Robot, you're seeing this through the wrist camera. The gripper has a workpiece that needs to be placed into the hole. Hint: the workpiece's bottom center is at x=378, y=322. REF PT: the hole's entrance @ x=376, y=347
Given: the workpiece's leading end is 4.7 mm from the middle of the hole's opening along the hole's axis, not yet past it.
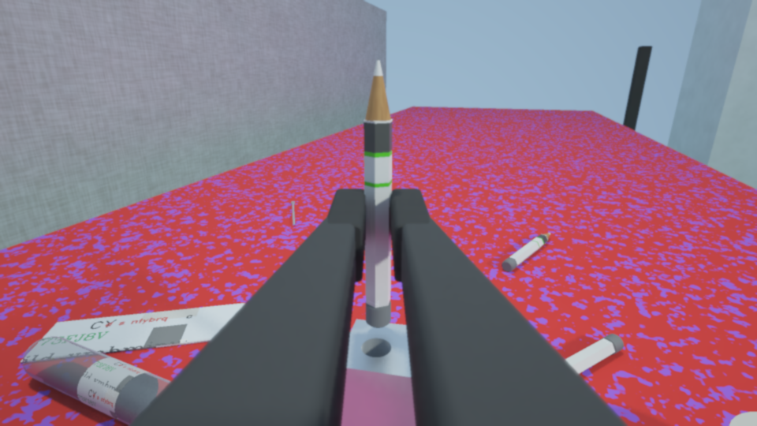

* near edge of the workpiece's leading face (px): x=378, y=328
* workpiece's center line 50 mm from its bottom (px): x=378, y=194
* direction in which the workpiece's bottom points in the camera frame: [0.00, 0.94, 0.33]
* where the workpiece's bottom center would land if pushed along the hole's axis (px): x=378, y=332
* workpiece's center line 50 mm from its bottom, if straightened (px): x=378, y=194
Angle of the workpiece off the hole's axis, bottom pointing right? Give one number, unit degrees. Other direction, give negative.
0
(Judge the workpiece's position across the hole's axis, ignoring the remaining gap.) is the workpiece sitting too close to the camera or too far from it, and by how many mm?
too far from the camera, 8.7 mm
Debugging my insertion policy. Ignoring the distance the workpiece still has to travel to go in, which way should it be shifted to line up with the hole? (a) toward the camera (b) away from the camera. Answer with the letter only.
a
